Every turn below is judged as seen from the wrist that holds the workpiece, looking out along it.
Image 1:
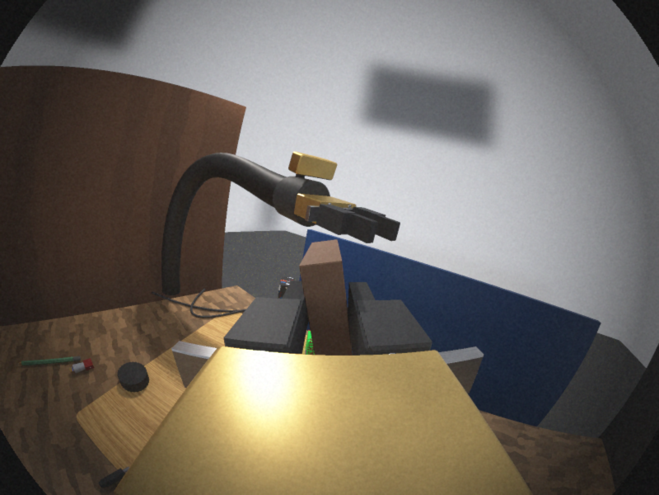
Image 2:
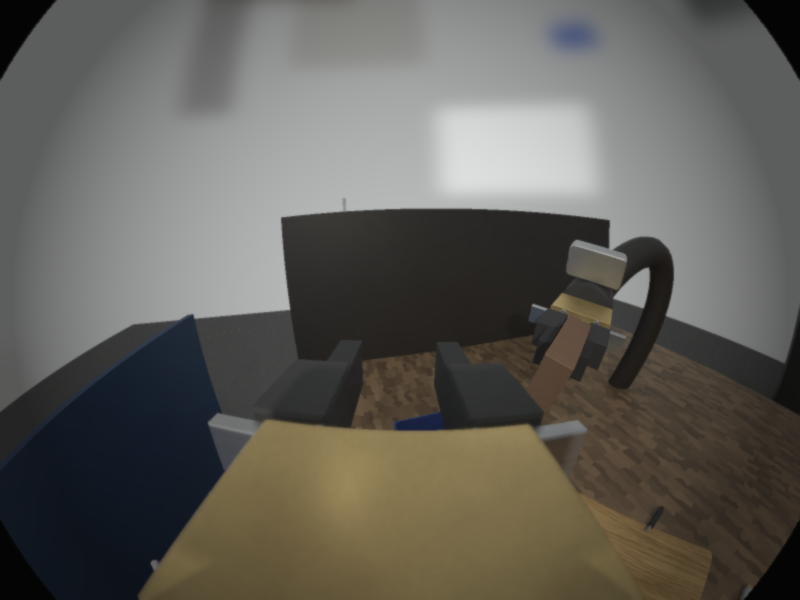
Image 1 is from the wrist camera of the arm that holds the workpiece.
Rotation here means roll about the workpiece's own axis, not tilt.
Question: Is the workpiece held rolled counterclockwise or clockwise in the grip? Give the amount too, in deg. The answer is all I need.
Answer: 8° counterclockwise
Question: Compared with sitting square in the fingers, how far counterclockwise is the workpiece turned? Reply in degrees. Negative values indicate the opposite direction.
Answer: 8
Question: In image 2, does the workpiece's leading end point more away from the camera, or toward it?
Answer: Toward
